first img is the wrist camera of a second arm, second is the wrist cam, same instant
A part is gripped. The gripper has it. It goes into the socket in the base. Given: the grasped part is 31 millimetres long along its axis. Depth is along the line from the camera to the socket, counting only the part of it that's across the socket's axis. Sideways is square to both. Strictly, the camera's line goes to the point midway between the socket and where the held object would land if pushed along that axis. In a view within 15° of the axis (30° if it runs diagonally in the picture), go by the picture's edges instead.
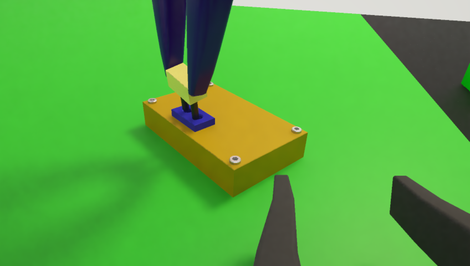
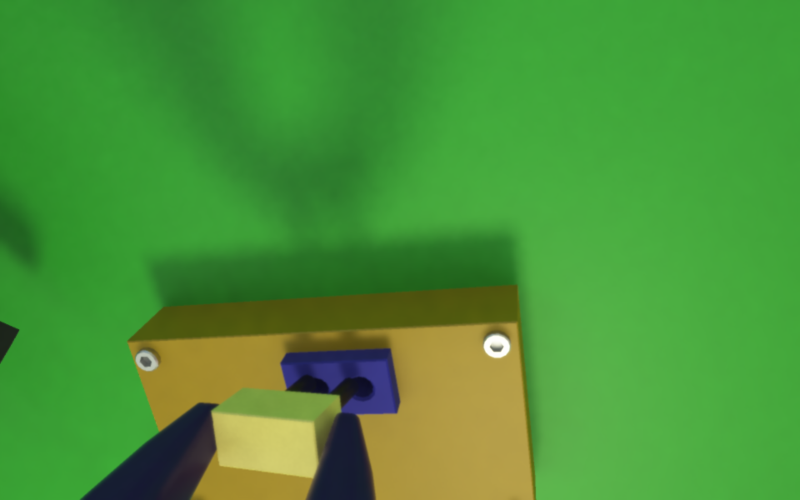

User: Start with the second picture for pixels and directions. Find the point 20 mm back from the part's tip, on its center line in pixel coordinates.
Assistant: (290, 420)
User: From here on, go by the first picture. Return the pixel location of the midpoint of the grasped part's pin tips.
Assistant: (190, 113)
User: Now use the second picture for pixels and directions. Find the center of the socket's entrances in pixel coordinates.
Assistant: (338, 389)
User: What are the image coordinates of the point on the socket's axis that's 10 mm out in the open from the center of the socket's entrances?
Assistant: (327, 413)
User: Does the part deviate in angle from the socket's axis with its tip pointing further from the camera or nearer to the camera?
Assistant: further
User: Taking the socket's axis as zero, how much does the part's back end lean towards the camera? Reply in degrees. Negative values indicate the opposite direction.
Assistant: 5
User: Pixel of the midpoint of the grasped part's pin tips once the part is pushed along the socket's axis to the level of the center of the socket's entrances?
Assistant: (330, 380)
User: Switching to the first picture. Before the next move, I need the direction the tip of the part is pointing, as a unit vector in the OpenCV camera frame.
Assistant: [0.01, 0.70, 0.71]
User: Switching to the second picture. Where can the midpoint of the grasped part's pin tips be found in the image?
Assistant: (328, 384)
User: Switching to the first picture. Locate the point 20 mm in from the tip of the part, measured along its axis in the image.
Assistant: (187, 89)
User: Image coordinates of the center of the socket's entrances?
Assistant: (192, 113)
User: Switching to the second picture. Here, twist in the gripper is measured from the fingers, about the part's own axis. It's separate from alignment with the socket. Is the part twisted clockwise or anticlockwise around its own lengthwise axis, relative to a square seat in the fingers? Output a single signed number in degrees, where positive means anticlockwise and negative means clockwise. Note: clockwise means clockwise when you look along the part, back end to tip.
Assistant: 5
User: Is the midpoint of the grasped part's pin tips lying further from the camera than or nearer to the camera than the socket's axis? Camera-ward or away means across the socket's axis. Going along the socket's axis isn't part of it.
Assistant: nearer
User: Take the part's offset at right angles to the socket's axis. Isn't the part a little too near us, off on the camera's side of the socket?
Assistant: Yes
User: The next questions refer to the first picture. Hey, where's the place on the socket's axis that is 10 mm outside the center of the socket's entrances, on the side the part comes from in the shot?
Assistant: (192, 100)
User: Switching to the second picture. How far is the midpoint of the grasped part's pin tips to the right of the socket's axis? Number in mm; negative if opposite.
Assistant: -2.7
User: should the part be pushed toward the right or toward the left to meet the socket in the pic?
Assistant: toward the right
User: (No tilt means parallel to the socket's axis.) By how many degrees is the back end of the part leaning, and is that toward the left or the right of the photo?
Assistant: 13°, toward the left.
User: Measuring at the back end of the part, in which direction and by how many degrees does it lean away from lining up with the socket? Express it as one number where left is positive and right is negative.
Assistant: +13°
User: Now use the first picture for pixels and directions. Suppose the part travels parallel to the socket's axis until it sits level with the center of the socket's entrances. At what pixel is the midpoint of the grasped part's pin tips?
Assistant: (190, 115)
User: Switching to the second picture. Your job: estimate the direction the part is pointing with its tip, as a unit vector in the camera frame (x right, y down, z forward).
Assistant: [0.34, -0.21, 0.92]
